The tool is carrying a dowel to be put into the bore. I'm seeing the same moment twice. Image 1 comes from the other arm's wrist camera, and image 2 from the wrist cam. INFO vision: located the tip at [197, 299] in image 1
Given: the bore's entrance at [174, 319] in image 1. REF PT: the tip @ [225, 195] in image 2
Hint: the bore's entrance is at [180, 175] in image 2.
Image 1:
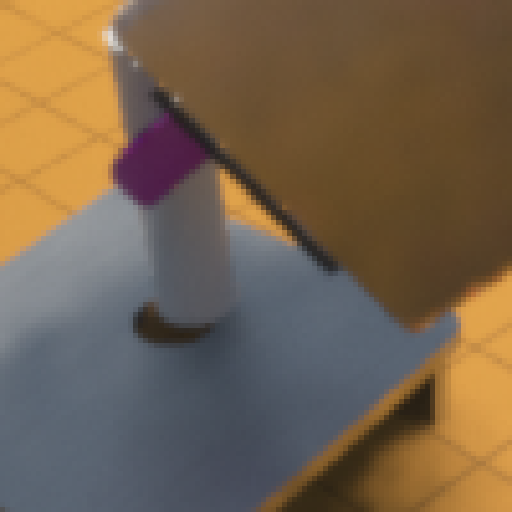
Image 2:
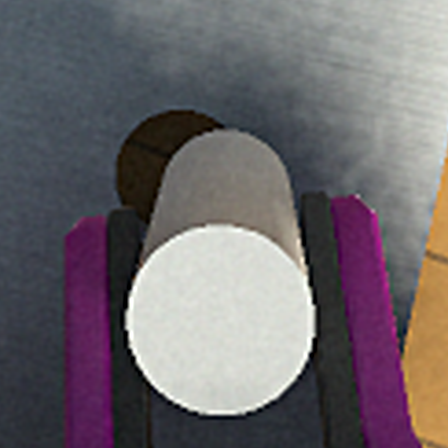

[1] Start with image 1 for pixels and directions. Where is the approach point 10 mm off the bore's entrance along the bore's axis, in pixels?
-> [165, 261]
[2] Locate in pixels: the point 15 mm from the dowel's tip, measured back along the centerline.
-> [182, 211]
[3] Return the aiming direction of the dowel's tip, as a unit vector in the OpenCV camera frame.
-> [0.16, 0.75, 0.64]
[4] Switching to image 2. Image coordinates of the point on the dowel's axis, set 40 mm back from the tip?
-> [221, 306]
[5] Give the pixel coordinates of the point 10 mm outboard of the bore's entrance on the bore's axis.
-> [179, 197]
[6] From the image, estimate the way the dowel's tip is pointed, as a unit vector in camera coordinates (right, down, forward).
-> [0.04, 0.05, 1.00]
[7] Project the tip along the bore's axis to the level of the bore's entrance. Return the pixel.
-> [225, 192]
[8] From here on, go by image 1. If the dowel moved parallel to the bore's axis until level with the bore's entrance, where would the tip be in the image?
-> [198, 305]
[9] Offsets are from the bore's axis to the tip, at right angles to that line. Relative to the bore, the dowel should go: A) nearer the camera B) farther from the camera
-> A
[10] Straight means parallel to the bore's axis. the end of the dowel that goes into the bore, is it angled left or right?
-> right
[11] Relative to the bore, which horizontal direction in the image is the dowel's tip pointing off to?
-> Right
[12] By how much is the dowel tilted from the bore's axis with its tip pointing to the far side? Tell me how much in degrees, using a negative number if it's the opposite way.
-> 1
